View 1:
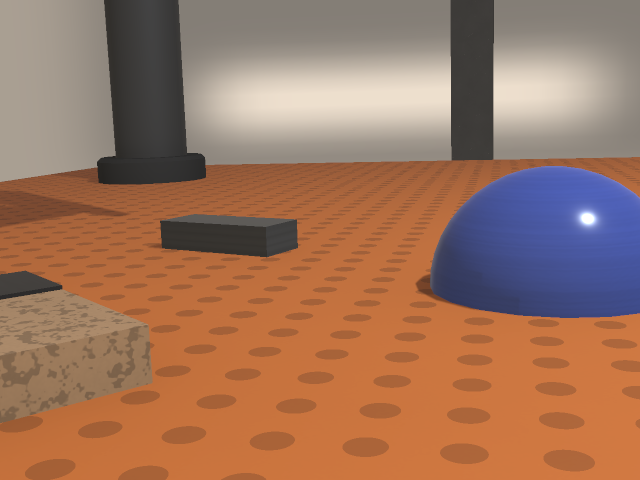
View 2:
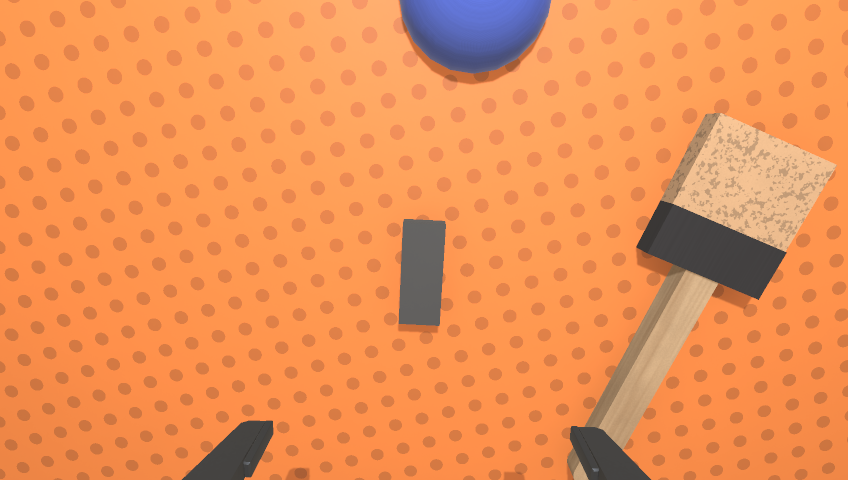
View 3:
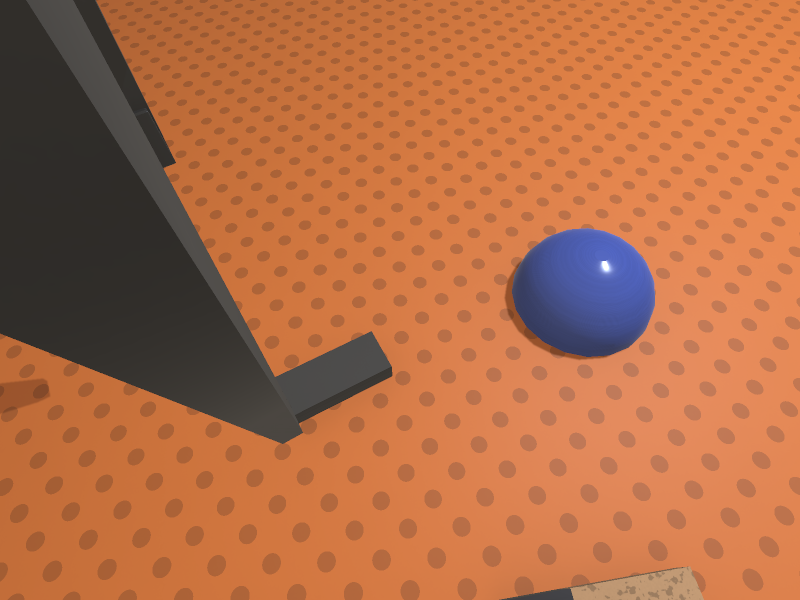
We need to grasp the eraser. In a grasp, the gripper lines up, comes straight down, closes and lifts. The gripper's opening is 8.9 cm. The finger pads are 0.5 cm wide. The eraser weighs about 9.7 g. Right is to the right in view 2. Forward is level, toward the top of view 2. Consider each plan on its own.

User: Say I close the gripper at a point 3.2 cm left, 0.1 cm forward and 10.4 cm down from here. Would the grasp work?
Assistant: No

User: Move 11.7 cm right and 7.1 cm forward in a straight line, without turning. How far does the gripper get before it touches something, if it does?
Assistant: All the way

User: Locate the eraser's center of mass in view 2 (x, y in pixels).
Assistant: (421, 272)

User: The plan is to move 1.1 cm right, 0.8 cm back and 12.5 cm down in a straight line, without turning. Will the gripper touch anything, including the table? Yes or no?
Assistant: Yes

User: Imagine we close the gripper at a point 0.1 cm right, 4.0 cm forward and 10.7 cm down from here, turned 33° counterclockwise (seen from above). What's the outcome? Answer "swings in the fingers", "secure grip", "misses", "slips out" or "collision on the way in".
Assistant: slips out

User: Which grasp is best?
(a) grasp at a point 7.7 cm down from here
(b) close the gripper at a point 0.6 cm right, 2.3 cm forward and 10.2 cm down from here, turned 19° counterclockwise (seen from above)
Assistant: (b)

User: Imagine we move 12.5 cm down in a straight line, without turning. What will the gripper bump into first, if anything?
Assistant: The table

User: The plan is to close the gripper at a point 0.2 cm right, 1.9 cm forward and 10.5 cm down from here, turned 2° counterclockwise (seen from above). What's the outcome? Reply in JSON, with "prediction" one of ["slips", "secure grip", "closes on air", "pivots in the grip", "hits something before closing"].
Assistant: {"prediction": "secure grip"}

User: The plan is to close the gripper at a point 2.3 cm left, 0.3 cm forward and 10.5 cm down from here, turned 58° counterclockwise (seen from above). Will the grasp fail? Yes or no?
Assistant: Yes
